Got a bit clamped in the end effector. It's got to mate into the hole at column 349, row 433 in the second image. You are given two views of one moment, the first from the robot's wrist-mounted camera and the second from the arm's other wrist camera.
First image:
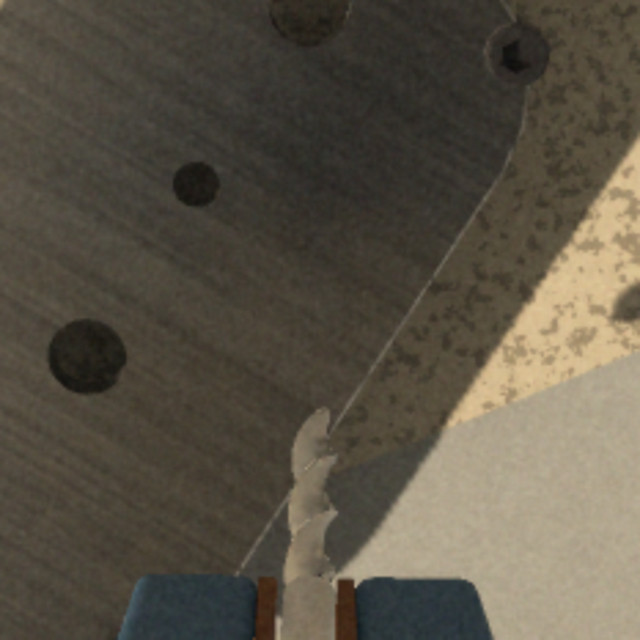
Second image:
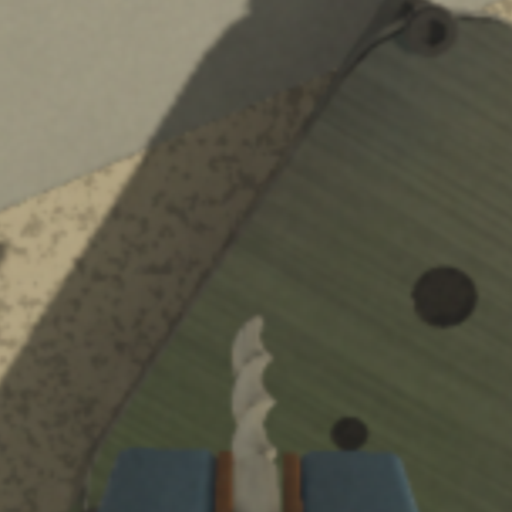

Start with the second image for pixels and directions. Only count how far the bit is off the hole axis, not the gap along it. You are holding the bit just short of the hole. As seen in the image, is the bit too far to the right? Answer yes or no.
No

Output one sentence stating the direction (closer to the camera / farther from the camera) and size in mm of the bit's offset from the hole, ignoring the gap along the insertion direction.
The bit is 20 mm closer to the camera.

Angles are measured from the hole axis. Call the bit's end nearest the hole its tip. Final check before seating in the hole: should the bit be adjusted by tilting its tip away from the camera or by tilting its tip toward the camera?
It should be adjusted by tilting its tip 2° toward the camera.

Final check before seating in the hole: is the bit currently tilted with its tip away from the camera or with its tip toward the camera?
It is tilted with its tip 2° away from the camera.

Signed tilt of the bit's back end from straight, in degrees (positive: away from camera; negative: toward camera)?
-2°
